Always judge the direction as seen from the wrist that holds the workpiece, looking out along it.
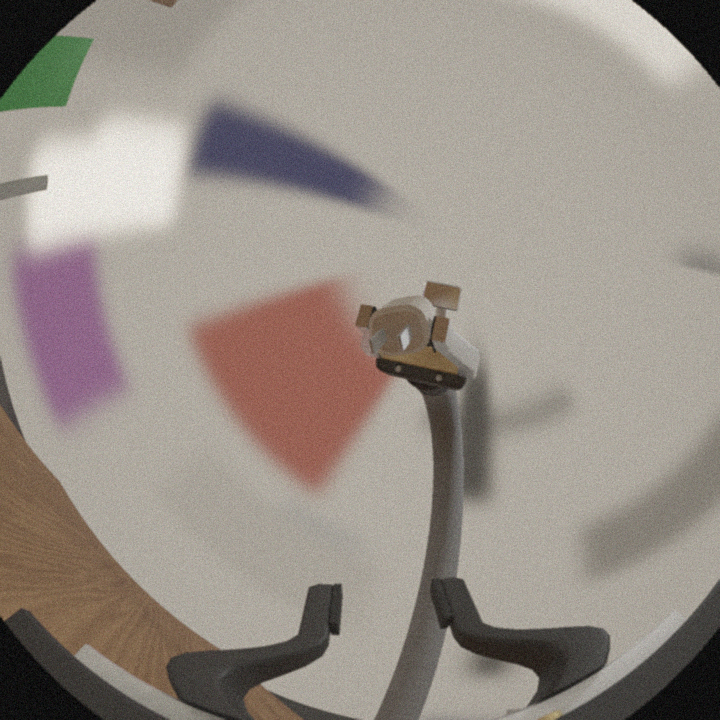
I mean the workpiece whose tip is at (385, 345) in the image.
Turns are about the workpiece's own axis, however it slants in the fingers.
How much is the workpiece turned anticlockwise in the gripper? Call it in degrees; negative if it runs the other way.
-18
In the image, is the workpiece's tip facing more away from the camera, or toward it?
toward
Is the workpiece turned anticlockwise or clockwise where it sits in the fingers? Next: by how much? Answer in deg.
clockwise, 18 deg
